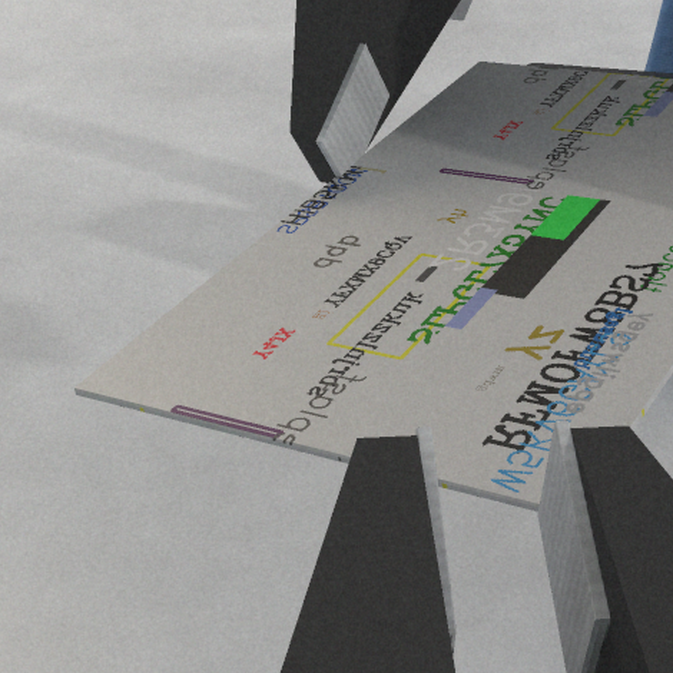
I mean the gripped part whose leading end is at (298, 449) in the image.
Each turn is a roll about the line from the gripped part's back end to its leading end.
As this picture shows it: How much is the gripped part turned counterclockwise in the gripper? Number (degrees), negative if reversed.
4.7
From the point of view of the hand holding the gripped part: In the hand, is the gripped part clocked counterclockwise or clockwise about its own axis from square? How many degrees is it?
clockwise, 4.7°
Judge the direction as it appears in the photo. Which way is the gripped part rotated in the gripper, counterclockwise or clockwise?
counterclockwise
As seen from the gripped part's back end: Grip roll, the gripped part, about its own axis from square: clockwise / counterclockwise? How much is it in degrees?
clockwise, 4.7°
